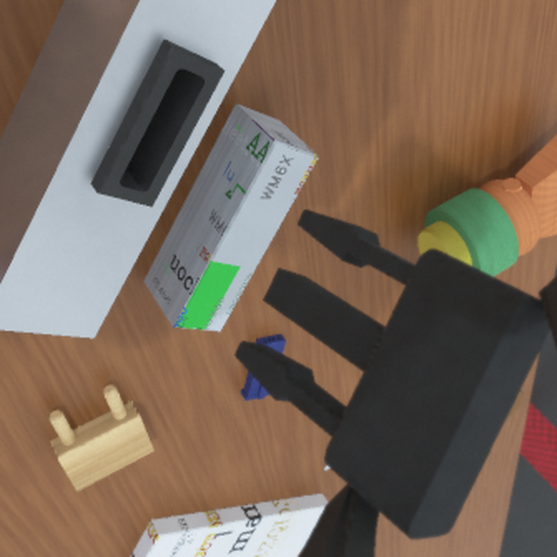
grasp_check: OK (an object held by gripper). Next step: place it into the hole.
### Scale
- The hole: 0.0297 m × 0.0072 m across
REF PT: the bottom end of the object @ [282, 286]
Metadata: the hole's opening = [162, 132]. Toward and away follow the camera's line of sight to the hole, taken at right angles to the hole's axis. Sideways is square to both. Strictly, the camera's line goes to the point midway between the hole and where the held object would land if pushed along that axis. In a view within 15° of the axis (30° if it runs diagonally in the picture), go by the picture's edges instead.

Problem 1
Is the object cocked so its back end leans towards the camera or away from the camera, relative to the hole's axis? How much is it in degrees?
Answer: Towards, 6°
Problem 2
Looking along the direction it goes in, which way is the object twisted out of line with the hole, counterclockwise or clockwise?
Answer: It's twisted 5° clockwise out of line.
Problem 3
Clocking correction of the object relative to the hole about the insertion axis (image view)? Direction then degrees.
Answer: CCW 5 deg
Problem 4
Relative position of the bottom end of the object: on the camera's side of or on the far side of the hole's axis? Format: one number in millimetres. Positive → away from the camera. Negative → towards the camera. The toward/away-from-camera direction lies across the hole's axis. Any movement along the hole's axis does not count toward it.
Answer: -6
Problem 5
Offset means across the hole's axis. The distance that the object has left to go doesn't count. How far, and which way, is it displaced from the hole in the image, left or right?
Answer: 2 mm left
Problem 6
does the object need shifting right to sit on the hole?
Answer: yes
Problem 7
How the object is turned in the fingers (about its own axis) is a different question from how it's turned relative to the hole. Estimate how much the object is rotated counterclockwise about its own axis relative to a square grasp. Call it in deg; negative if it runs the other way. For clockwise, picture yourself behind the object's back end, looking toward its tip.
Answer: 0
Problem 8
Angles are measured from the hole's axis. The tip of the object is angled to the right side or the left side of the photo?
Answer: It is angled to the left side.
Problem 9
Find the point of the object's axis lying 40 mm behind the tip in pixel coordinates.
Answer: [468, 410]
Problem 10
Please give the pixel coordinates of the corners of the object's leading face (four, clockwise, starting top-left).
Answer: [304, 208], [330, 219], [262, 361], [233, 356]
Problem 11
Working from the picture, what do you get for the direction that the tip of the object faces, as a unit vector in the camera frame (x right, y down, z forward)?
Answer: [-0.69, -0.36, 0.63]
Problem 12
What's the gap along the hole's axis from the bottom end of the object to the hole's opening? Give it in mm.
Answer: 62 mm
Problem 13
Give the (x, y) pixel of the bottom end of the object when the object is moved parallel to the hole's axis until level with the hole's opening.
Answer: [140, 118]
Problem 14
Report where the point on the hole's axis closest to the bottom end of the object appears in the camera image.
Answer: [304, 298]
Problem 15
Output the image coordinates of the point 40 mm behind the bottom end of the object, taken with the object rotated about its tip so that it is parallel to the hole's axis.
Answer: [435, 468]
